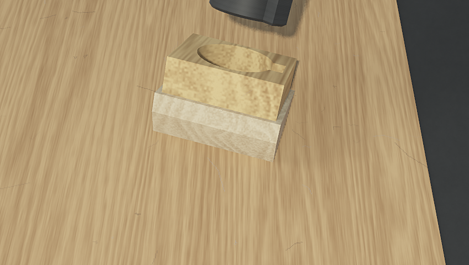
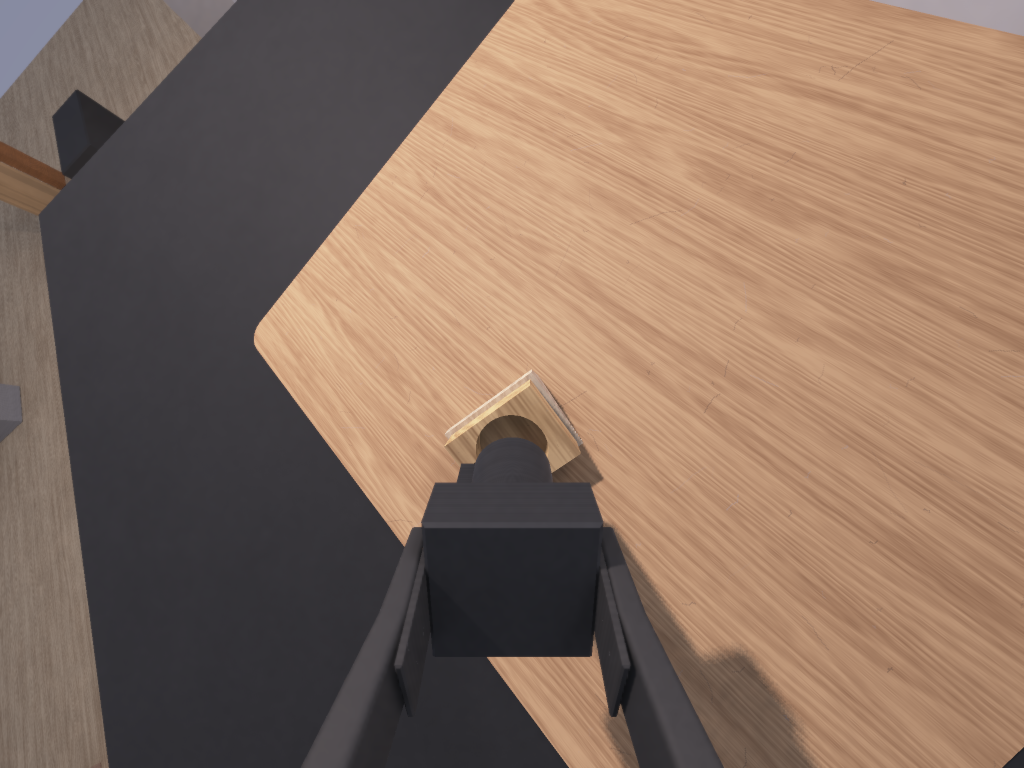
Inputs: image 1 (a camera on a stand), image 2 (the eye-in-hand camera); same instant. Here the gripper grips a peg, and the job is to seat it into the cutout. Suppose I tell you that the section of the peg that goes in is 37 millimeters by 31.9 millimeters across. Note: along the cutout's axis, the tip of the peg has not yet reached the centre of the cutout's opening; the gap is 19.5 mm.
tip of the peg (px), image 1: (244, 13)
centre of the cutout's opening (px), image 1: (235, 57)
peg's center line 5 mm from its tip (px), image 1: (247, 2)
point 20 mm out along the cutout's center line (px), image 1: (243, 13)
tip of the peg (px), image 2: (512, 470)
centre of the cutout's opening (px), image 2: (511, 450)
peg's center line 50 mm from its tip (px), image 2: (512, 558)
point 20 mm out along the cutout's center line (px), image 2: (509, 467)
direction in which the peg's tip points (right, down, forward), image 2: [0.00, -0.31, 0.95]
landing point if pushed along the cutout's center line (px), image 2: (514, 453)
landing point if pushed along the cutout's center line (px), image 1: (236, 56)
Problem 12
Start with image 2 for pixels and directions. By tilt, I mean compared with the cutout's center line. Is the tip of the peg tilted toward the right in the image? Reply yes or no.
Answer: no
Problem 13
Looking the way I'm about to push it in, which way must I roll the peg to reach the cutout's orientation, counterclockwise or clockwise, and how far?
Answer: Counterclockwise, 36.8°.
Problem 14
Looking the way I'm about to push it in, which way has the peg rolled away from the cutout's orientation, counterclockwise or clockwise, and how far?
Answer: Clockwise, 36.8°.
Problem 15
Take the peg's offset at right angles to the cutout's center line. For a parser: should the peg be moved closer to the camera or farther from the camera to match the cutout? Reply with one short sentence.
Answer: It should be moved closer to the camera.
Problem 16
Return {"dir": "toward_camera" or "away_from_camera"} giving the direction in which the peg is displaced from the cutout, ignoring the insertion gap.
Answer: {"dir": "away_from_camera"}
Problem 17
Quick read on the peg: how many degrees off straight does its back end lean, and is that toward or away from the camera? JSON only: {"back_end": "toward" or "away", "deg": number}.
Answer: {"back_end": "away", "deg": 6.2}
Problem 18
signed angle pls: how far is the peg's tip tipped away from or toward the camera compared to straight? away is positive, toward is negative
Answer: -6.2°
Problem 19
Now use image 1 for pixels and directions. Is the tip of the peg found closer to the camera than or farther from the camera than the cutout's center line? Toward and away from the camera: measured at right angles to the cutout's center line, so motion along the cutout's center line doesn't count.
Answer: farther
